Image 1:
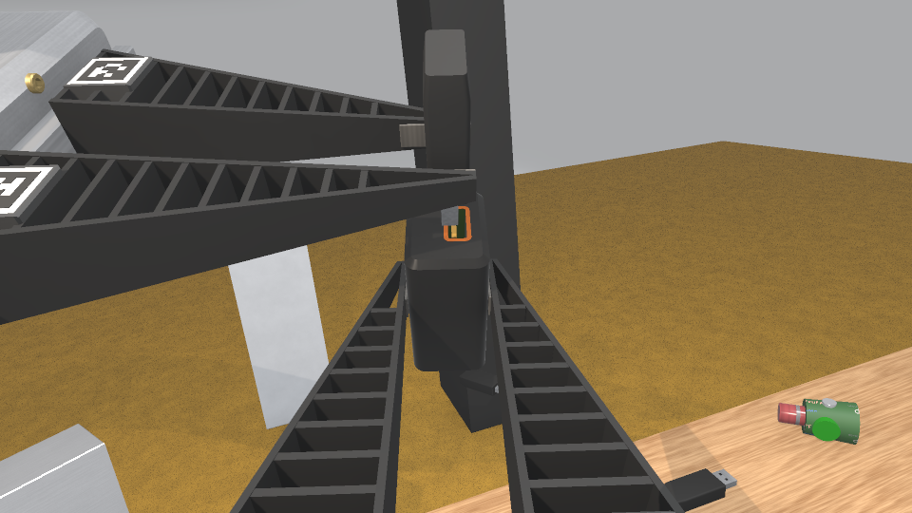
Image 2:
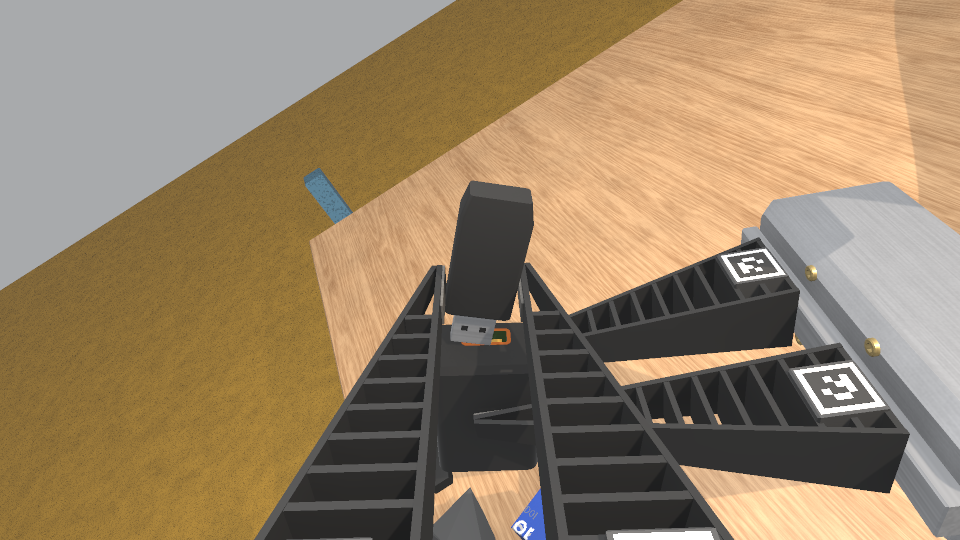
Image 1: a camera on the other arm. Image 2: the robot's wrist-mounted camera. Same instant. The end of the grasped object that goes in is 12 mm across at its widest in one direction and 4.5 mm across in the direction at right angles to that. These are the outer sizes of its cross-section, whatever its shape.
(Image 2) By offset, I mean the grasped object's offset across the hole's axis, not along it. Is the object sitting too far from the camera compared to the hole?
No

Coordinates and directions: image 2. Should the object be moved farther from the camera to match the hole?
Yes

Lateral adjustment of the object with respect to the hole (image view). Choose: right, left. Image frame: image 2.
Right

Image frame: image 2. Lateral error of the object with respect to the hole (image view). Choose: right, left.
Left

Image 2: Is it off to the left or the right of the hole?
left

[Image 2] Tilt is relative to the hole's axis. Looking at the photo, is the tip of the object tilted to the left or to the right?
To the left.
